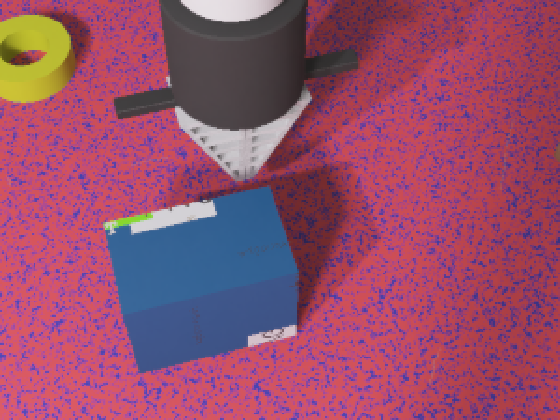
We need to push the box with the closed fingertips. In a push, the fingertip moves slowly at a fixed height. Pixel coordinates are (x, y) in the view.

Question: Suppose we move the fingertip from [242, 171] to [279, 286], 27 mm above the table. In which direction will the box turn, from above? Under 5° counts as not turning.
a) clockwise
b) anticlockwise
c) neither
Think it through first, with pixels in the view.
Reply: In the view, it goes mostly down.
The center of mass is at [203, 281]. Projected to the push's height, it's at [204, 287].
The push's line passes right of the center of mass.
Pushing down, right of the center of mass, turns it clockwise.
Answer: a
